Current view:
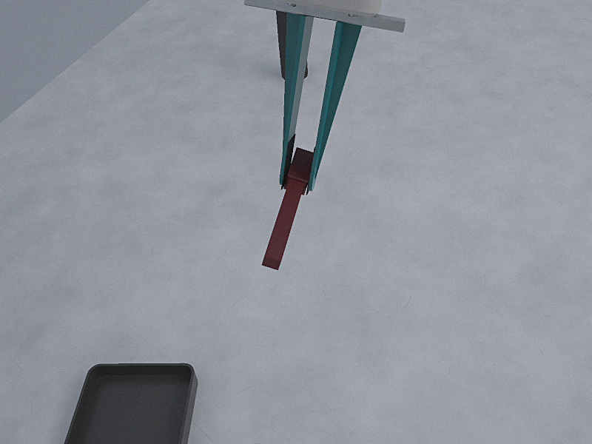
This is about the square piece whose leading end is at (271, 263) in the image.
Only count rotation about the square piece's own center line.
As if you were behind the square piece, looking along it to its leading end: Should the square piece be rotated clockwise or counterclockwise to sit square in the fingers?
Clockwise
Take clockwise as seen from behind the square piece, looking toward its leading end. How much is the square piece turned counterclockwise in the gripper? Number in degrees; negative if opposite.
+9.0
